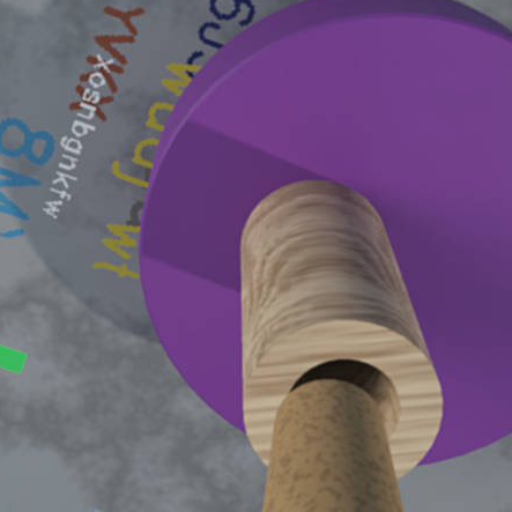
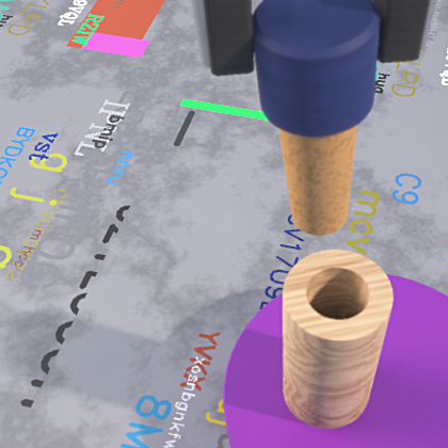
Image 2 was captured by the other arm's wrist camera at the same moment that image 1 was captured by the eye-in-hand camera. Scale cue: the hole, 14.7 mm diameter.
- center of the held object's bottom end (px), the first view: x=328, y=427
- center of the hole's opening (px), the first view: x=342, y=410
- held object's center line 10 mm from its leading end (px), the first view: x=331, y=486
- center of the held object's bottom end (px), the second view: x=319, y=214
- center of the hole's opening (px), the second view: x=337, y=293
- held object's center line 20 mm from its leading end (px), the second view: x=318, y=143
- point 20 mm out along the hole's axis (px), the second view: x=344, y=237
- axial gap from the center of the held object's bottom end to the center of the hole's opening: 17 mm
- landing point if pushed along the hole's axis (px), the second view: x=316, y=263
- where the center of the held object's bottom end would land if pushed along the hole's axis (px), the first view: x=316, y=346
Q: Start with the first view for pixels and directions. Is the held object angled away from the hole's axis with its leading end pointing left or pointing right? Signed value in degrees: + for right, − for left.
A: 3.5
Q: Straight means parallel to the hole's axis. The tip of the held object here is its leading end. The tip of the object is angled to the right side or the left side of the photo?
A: It is angled to the right side.
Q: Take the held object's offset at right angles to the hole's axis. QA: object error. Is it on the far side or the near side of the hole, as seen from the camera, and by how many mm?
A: Near side, 10 mm
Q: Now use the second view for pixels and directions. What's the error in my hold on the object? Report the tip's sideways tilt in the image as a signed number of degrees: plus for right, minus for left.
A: 3.6°
